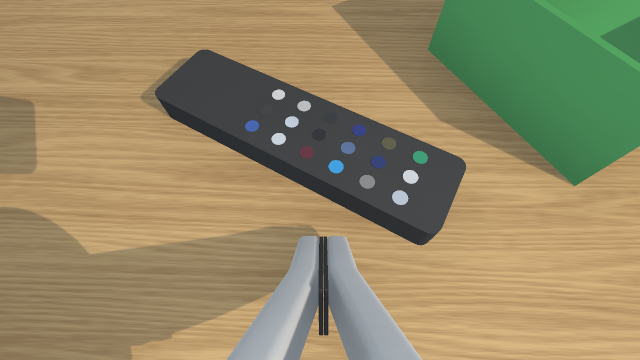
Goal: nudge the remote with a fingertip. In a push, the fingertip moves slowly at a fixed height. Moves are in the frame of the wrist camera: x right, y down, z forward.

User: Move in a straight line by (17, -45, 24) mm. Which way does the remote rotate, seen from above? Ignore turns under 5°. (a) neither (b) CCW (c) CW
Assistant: b
